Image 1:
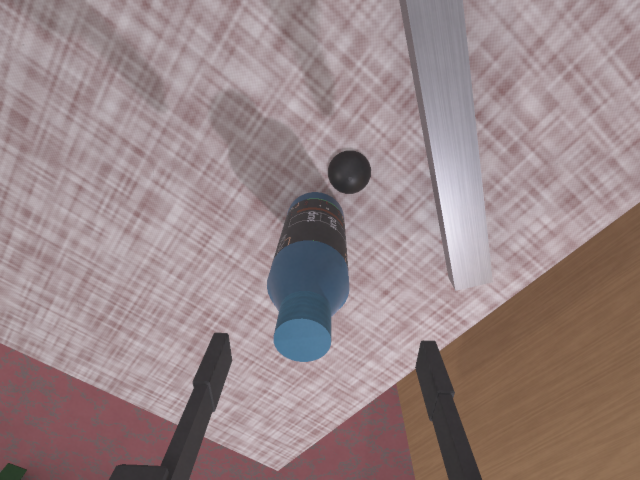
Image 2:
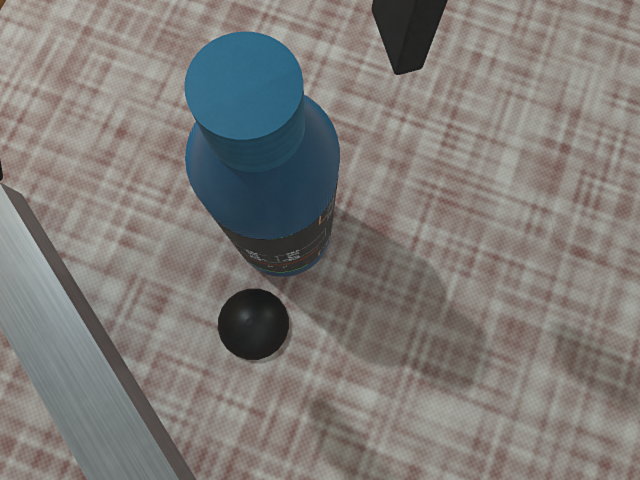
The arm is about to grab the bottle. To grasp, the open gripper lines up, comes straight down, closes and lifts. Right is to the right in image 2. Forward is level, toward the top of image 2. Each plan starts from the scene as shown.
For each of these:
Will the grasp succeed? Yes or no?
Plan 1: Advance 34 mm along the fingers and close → Yes
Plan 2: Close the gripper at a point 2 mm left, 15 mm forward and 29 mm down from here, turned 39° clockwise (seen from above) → Yes
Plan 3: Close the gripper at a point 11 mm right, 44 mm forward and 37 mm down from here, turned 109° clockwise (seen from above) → No
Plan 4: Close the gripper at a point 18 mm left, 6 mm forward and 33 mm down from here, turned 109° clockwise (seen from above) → No
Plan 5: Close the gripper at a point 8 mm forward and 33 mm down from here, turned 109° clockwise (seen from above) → Yes
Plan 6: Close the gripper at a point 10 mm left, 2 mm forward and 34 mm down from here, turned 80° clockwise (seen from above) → No
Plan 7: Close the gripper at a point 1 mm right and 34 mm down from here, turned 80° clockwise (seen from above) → Yes
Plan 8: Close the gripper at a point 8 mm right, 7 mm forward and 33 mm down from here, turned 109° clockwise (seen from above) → Yes
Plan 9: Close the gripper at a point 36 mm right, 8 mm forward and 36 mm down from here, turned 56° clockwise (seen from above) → No
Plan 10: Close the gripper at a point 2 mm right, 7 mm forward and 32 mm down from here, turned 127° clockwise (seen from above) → Yes
